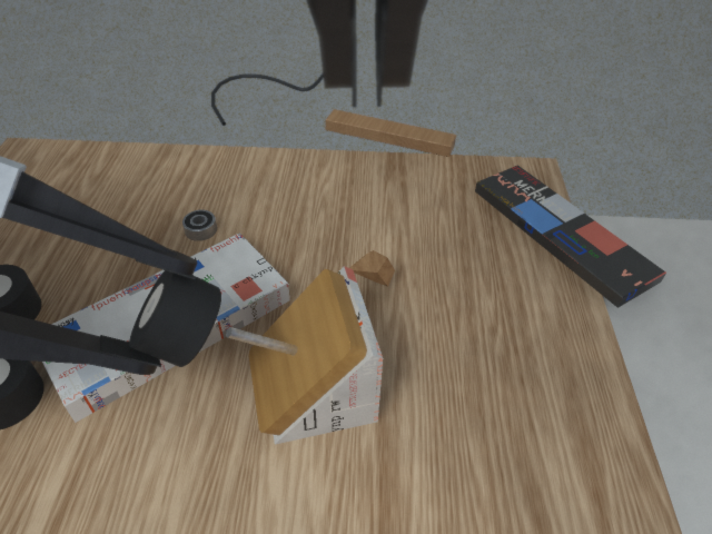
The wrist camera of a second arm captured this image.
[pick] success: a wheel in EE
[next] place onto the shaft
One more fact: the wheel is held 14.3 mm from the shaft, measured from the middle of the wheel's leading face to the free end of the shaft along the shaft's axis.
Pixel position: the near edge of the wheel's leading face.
(212, 329)

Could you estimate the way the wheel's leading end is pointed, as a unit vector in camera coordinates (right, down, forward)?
[0.79, 0.45, 0.42]

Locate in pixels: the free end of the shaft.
(228, 332)

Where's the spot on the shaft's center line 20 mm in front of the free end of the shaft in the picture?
(185, 320)

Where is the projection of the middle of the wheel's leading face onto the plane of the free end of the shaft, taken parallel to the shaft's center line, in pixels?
(231, 335)

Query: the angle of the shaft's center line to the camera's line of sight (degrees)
63°

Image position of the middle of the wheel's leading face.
(200, 326)

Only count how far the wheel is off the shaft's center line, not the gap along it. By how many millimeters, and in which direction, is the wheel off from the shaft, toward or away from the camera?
2.9 mm toward the camera

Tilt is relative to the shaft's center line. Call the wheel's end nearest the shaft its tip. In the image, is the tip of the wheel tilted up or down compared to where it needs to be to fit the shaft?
down

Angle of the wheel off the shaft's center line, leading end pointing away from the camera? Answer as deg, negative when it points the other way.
-9

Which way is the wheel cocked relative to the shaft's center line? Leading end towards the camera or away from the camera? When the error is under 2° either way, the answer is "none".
towards

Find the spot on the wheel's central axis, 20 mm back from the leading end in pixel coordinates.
(153, 306)

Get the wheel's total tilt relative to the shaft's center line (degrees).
12°
